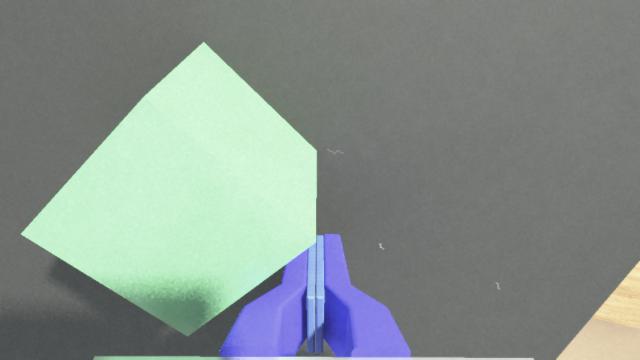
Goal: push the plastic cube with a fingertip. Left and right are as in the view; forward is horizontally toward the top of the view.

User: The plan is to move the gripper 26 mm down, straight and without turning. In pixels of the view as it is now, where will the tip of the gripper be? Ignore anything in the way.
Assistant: [316, 216]

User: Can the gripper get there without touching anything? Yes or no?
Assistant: No
